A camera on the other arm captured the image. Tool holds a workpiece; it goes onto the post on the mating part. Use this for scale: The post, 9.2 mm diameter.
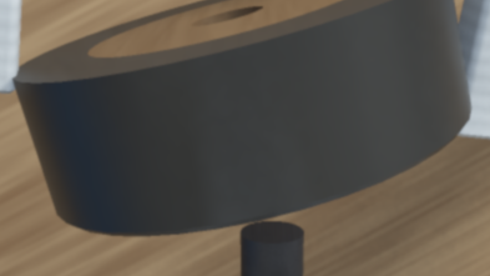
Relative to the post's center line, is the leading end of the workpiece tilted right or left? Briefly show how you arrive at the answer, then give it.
Leading end at (260, 153)
10 mm back along its center line: (243, 82)
If it were straight, that would be at (260, 80)
The difference has a component of 17.7 px left
At about 7.53 px/mm, that's 17.7 / 7.53 = 2.4 mm
Its back end leans asin(2.4 / 10) = 14° that way, so its leading end points right
So: Right
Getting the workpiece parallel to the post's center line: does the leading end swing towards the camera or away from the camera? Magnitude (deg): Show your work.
If it were straight, the workpiece would be seen about 74° from end-on
It's seen about 75° from end-on
Its back end leans 75 - 74 = 1° away from the camera, so its leading end points towards the camera
So: Away, 1°
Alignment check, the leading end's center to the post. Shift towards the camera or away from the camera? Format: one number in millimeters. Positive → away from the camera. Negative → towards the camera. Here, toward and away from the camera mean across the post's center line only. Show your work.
Leading end at (260, 153), post at (272, 231)
Gap along the axis ≈ 12.4 mm
Pushed straight on, it lands at (260, 238)
Its miss has a component of 6.7 px towards the camera
Scale that way ≈ 2.53 px/mm
Offset = 6.7 / 2.53 = 2.6 mm
So: +2.6
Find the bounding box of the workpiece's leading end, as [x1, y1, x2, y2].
[57, 89, 471, 239]
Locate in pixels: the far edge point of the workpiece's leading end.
(262, 107)
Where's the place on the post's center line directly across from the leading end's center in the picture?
(272, 148)
